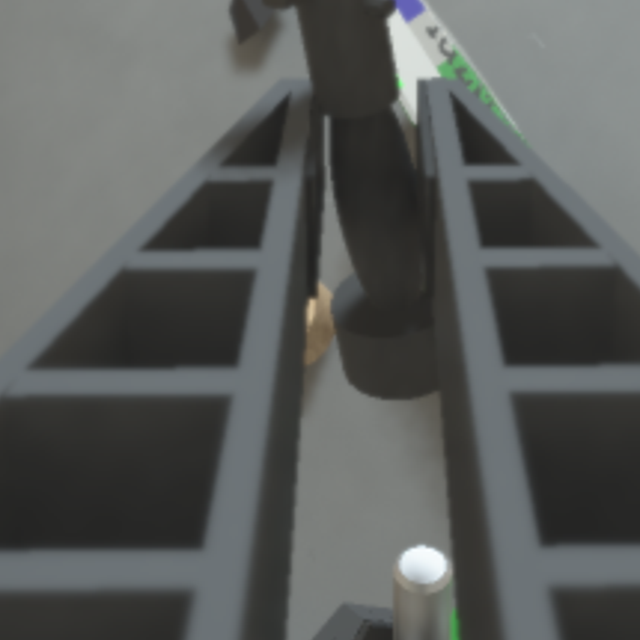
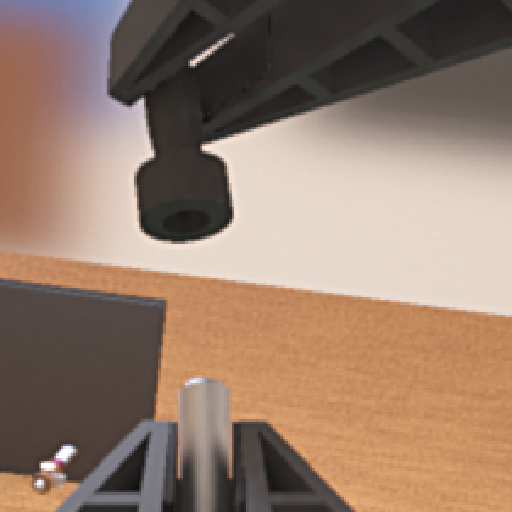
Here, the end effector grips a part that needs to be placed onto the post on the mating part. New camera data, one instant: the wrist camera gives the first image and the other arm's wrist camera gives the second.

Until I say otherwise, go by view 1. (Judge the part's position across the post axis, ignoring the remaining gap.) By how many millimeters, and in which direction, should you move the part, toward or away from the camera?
2 mm toward the camera

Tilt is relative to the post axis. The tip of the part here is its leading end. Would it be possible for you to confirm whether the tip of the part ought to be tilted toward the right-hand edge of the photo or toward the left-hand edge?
It ought to be tilted toward the left-hand edge.

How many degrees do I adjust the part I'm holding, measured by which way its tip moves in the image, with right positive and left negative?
-9°

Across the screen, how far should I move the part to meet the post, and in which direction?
2 mm to the right

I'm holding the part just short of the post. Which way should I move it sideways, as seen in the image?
Right.

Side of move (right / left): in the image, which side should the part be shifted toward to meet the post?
Right
